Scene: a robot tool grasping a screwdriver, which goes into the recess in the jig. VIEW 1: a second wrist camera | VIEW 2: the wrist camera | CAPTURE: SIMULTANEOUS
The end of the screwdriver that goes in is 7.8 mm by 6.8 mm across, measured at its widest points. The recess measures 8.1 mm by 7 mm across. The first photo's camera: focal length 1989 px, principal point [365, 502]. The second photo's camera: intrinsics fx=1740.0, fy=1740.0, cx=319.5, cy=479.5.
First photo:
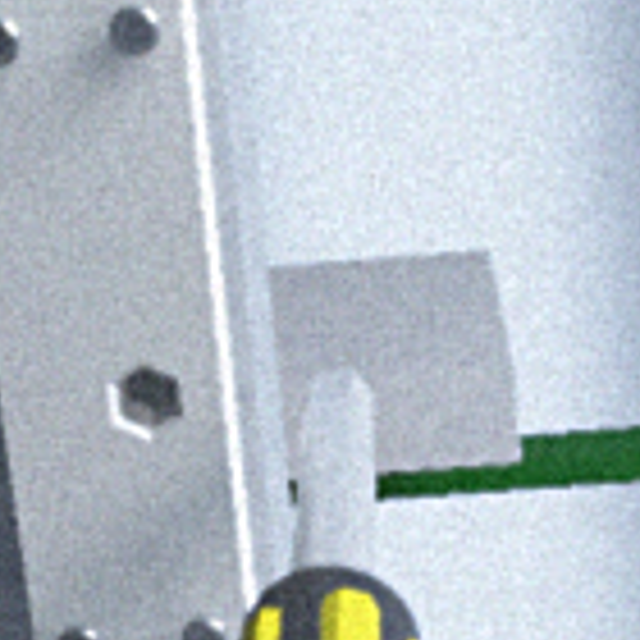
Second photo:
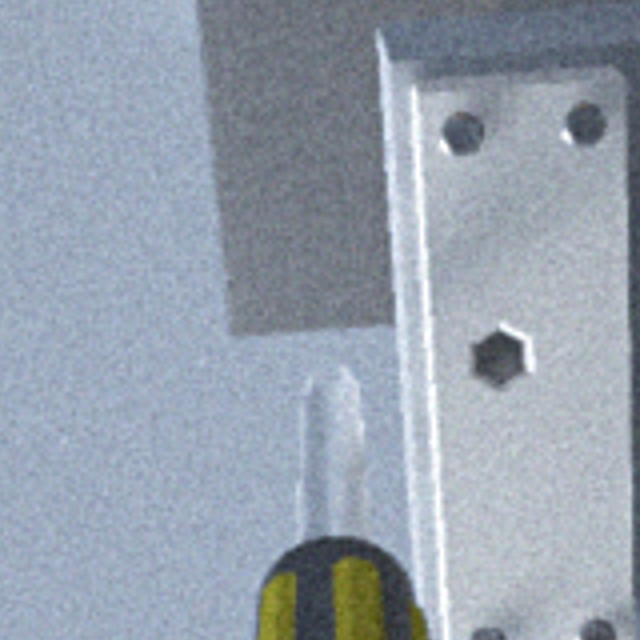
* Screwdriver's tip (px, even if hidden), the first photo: [339, 396]
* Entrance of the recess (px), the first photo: [145, 401]
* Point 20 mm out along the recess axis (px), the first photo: [125, 452]
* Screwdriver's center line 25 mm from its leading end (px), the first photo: [336, 467]
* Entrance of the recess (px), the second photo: [501, 358]
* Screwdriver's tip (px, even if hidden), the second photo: [330, 387]
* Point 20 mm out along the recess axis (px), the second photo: [518, 406]
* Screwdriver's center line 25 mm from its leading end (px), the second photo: [332, 450]
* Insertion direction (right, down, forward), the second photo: [-0.01, -0.37, 0.93]
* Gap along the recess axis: 5.6 mm
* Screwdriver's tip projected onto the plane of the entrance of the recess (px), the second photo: [330, 374]
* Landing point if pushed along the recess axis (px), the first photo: [339, 383]
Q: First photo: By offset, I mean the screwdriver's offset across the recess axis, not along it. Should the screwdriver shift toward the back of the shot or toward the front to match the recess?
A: Toward the back
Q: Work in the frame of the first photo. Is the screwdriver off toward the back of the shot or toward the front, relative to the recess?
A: Toward the front
